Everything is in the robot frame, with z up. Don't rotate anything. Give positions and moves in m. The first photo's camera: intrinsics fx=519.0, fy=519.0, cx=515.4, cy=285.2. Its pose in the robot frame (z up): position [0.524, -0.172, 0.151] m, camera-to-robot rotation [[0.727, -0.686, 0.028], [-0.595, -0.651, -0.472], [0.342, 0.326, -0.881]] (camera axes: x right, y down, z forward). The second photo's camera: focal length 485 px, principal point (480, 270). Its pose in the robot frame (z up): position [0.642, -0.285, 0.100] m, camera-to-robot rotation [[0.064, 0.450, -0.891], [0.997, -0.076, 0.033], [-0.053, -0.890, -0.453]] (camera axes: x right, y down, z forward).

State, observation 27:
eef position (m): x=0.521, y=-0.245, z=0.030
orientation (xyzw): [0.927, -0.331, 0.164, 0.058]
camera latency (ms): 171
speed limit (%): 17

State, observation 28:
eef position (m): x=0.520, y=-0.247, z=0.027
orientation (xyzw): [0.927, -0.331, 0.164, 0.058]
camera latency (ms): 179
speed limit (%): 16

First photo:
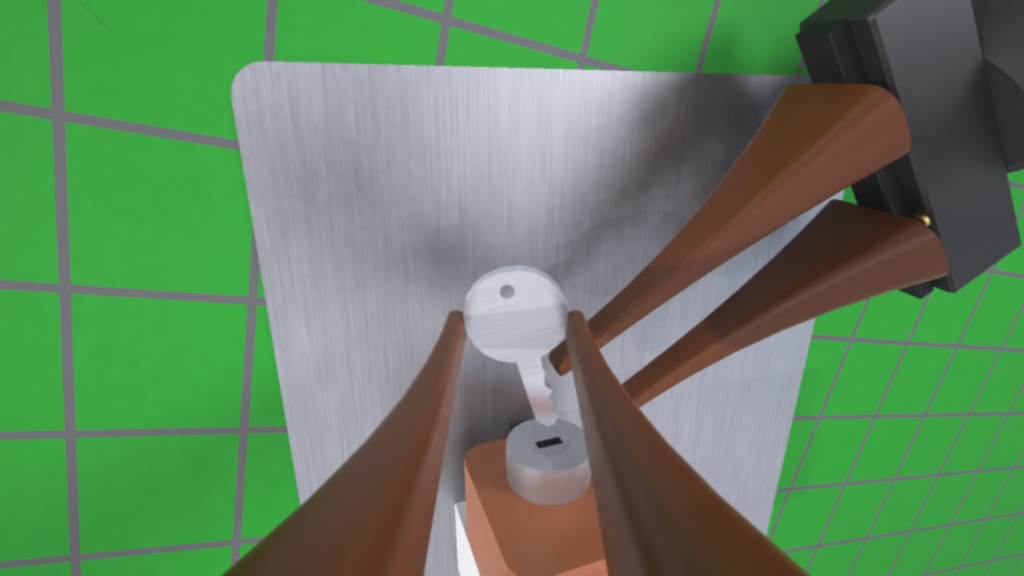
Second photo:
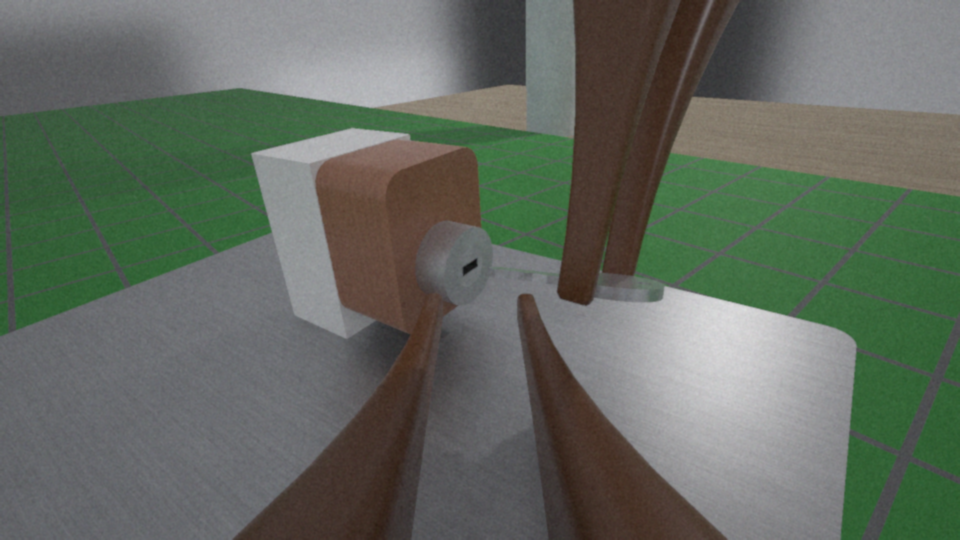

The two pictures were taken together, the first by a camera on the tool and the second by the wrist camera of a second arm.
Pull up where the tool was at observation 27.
x=0.521, y=-0.245, z=0.030
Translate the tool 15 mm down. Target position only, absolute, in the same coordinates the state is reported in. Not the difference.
x=0.520, y=-0.247, z=0.012
